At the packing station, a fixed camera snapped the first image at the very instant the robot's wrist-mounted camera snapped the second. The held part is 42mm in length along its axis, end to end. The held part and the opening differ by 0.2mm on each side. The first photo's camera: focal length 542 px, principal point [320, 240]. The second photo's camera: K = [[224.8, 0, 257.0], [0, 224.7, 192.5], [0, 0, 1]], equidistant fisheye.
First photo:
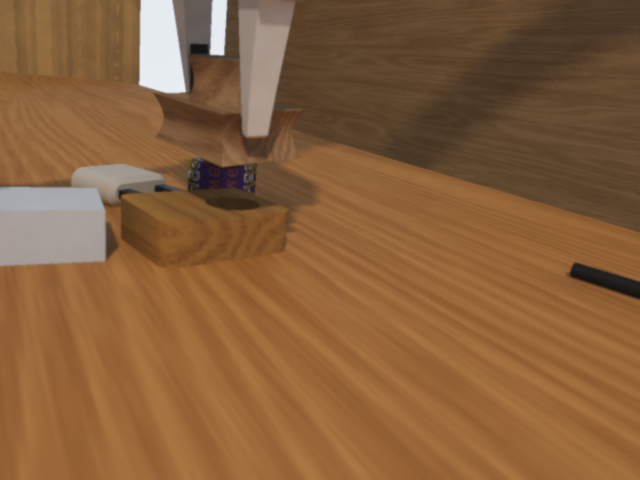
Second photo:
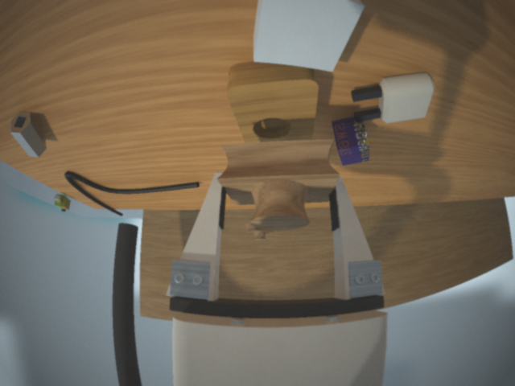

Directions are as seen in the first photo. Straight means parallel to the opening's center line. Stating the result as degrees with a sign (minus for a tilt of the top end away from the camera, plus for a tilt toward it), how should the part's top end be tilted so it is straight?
-4.1°

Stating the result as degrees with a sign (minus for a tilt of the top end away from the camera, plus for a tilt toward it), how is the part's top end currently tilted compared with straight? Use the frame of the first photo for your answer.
+4.1°
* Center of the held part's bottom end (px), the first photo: [225, 164]
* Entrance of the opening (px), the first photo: [232, 203]
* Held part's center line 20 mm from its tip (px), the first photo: [225, 115]
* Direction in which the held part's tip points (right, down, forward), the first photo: [-0.07, 0.93, 0.36]
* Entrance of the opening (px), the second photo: [272, 129]
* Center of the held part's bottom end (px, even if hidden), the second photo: [278, 149]
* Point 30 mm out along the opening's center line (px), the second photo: [274, 175]
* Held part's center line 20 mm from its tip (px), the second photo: [279, 182]
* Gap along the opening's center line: 15.9 mm
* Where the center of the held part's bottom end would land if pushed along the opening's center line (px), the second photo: [276, 126]
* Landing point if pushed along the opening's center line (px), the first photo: [223, 201]

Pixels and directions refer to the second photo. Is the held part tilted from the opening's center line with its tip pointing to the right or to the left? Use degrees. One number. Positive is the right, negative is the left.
2.0
